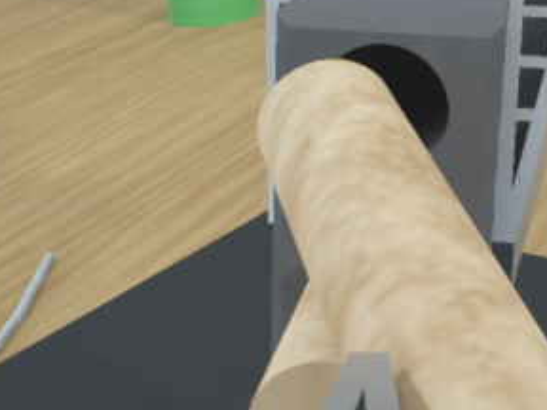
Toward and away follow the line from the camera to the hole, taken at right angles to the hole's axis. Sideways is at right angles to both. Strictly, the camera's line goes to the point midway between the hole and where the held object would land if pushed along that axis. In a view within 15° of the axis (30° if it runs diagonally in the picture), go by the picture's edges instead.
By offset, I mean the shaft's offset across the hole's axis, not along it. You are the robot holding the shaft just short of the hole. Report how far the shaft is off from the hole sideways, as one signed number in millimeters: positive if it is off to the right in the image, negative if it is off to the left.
-5.8 mm

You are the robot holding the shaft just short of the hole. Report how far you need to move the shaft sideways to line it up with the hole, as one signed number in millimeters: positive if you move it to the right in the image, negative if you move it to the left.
+5.8 mm

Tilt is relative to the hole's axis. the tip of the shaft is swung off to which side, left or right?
left

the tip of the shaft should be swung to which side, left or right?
right

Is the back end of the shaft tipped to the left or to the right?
right
